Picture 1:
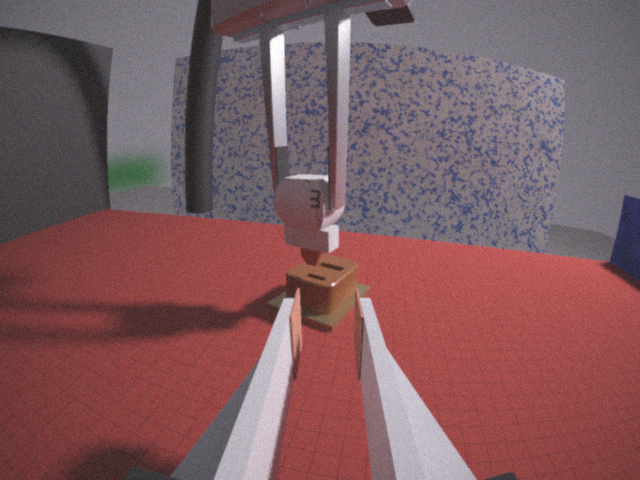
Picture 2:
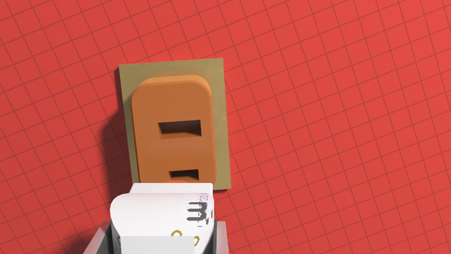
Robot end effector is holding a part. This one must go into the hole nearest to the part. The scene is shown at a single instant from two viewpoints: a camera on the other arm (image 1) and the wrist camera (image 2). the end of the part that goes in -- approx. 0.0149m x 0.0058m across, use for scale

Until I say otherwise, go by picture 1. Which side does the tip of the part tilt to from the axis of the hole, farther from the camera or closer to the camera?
farther

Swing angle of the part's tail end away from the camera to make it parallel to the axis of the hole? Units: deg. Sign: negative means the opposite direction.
3

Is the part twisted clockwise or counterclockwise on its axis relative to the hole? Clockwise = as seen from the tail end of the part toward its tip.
clockwise

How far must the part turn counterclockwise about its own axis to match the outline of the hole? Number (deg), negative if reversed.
3

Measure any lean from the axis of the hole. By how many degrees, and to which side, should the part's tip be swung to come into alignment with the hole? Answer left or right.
5 degrees, left

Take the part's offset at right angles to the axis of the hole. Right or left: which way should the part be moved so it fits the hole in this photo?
right

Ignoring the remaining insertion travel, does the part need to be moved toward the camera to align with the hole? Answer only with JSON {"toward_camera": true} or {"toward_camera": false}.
{"toward_camera": true}
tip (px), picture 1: [312, 264]
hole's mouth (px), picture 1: [315, 276]
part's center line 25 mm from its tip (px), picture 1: [310, 231]
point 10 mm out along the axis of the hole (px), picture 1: [316, 264]
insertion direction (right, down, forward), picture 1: [-0.05, 0.95, 0.29]
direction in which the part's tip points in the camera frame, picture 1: [0.03, 0.94, 0.34]
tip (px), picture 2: [176, 183]
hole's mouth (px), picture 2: [183, 175]
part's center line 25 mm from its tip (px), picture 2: [170, 207]
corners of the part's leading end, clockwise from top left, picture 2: [168, 180], [184, 180], [184, 185], [169, 185]
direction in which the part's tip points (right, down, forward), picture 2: [0.00, -0.31, 0.95]
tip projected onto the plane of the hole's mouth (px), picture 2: [177, 177]
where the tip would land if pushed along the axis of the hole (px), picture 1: [311, 275]

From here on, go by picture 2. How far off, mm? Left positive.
3.1 mm

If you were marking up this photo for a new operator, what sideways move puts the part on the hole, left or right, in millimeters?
Right, 3.1 mm
